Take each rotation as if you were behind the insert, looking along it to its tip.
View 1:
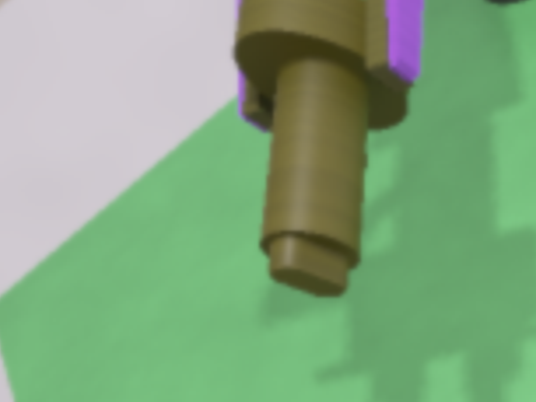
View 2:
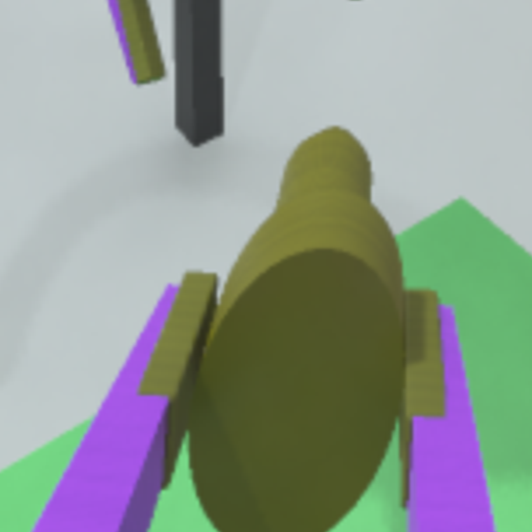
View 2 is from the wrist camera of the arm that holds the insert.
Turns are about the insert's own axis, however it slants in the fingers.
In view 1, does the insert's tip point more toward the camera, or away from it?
toward
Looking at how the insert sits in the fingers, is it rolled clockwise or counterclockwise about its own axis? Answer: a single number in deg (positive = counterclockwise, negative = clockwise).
-14
